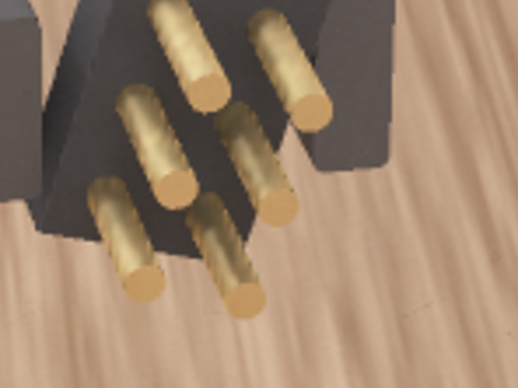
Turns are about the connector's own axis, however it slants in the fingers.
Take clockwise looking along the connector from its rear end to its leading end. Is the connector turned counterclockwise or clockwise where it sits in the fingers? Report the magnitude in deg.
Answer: 17° counterclockwise
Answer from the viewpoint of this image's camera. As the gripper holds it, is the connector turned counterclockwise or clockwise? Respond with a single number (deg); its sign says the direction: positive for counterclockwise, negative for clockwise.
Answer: -17
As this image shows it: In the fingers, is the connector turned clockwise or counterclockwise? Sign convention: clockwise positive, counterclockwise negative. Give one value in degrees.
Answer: 17
